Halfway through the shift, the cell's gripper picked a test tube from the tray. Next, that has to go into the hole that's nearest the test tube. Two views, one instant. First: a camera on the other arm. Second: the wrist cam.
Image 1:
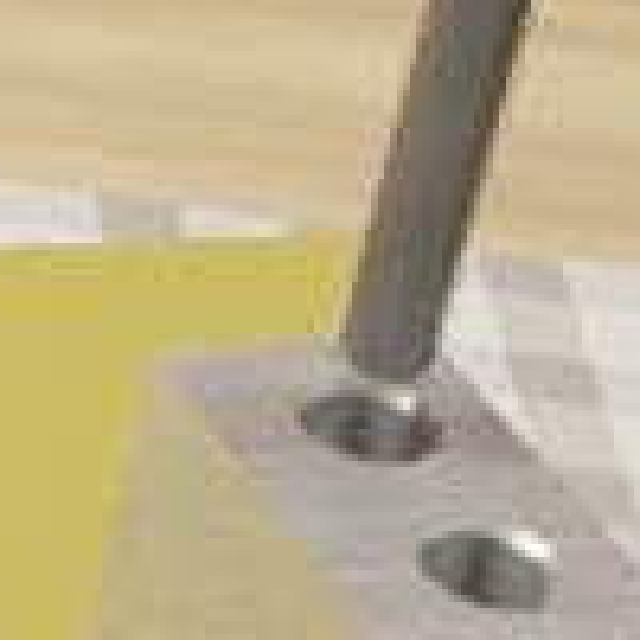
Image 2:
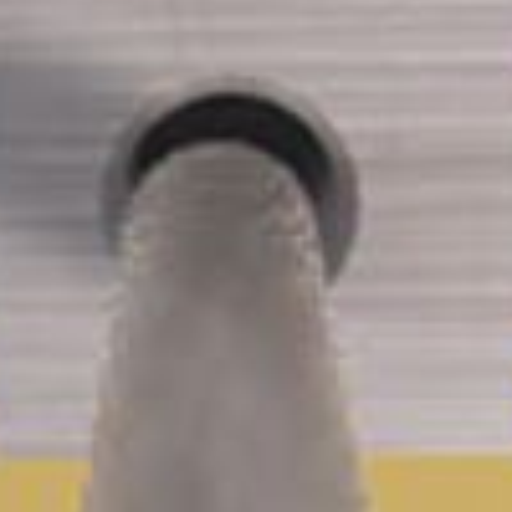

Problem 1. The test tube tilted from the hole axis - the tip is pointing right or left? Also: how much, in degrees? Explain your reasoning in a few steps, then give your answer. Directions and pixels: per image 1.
Tip at (380, 367)
20 mm back along its center line: (440, 145)
If it were straight, that would be at (436, 141)
The difference has a component of 4.8 px right
At about 13.88 px/mm, that's 4.8 / 13.88 = 0.3 mm
Its back end leans asin(0.3 / 20) = 1° that way, so its tip points left
=> Left, 1°

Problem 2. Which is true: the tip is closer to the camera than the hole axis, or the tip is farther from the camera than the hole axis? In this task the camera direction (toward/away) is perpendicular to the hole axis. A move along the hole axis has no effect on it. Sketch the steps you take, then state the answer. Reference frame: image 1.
Tip at (380, 367), hole at (367, 420)
Gap along the axis ≈ 4.4 mm
Pushed straight in, it lands at (368, 415)
Its miss has a component of 5.4 px farther from the camera
Scale that way ≈ 6.73 px/mm
Offset = 5.4 / 6.73 = 0.8 mm
=> Farther
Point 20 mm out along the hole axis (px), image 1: (422, 197)
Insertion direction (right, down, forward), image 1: [-0.11, 0.90, 0.42]
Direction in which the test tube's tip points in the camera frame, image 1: [-0.12, 0.89, 0.45]
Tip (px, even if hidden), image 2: (220, 236)
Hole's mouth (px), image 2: (230, 204)
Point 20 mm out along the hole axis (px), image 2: (232, 289)
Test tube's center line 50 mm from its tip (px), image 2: (222, 478)
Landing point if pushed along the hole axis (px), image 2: (219, 218)

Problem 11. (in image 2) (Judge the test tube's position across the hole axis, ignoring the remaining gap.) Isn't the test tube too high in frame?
No

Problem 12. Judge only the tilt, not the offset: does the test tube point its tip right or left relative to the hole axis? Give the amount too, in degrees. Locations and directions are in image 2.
0°

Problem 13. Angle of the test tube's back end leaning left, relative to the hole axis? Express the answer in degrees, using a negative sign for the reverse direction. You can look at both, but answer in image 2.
0
